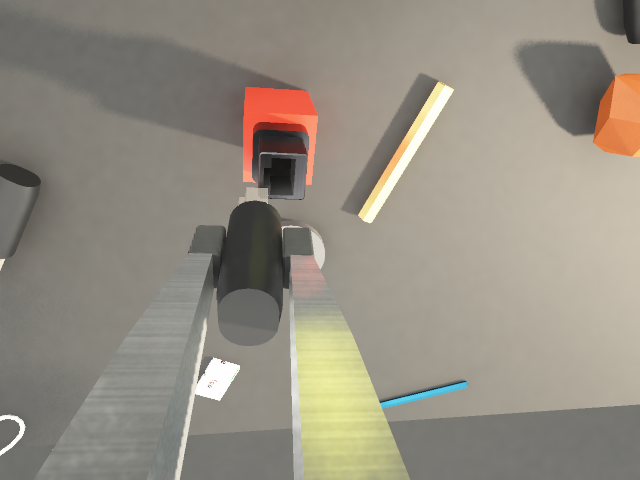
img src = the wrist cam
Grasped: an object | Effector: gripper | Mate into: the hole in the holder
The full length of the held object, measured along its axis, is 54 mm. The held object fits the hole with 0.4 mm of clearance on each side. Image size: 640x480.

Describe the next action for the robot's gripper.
Swing the object's rear end 2.1° to the right, pivoting on its tip. Move the object 8.4 mm to the right and 8.2 mm nearer to the camera. Then slide it straight in.
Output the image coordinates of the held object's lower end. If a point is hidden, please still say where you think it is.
[257, 204]
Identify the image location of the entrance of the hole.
[282, 177]
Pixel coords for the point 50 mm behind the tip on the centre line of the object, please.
[249, 307]
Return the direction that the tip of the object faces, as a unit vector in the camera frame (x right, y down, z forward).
[-0.08, -0.51, 0.86]
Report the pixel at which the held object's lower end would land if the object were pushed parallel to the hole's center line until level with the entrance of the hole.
[257, 202]
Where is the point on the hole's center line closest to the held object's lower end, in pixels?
[282, 178]
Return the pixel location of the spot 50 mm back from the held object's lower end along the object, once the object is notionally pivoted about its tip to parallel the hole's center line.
[258, 306]
